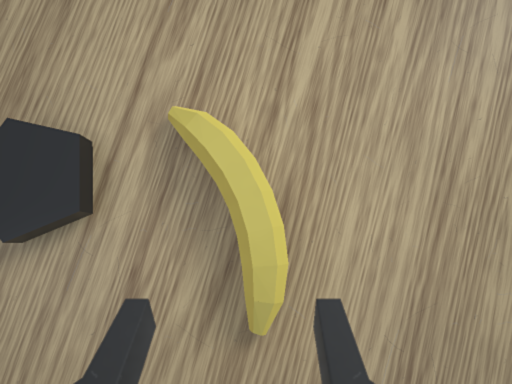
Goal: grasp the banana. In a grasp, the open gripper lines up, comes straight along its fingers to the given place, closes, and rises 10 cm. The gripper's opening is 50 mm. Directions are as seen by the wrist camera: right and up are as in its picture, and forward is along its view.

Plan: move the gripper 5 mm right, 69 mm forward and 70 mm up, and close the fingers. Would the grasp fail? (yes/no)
yes

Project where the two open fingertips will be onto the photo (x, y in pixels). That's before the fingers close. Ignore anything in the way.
[203, 129] and [300, 127]

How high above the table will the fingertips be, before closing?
40 mm

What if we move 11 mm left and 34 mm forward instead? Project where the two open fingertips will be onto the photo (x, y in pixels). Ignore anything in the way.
[150, 283] and [272, 283]

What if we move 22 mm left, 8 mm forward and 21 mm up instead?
[93, 241] and [242, 241]

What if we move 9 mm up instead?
[152, 285] and [314, 285]

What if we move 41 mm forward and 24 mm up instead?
[182, 224] and [297, 223]

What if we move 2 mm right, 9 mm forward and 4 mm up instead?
[166, 292] and [315, 292]
